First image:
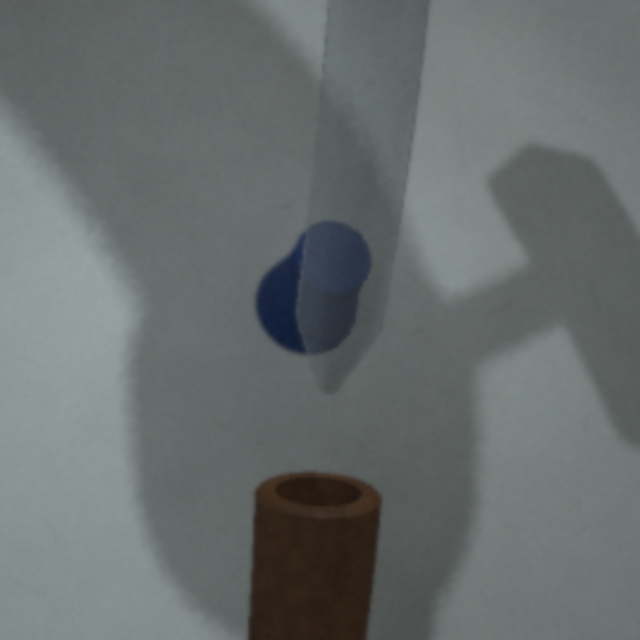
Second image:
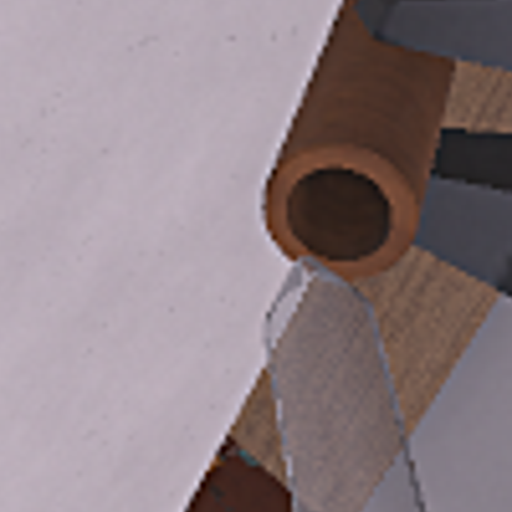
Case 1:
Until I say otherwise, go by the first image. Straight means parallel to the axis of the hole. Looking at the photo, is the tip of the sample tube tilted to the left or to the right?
To the left.

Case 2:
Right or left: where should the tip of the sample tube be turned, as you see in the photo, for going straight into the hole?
right

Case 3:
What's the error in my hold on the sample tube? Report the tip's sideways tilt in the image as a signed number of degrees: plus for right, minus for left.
-7°

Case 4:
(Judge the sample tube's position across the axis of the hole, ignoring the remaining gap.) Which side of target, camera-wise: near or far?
Far.

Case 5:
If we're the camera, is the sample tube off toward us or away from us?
away from us

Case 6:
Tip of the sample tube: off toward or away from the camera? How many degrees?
Away, 18°

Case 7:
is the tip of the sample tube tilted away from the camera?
yes

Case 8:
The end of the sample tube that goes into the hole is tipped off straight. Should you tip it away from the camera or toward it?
toward
